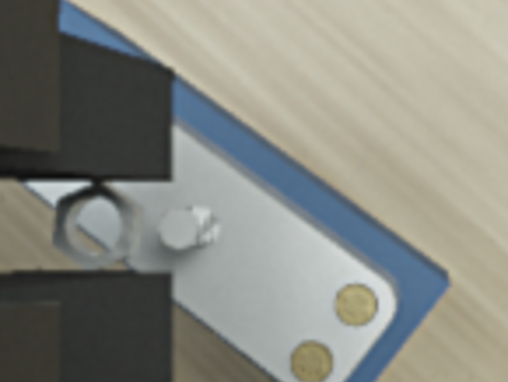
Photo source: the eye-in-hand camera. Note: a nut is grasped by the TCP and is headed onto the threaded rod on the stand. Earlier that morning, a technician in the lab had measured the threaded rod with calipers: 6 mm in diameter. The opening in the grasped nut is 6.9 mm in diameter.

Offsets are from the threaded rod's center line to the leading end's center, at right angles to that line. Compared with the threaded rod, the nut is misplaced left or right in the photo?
Left
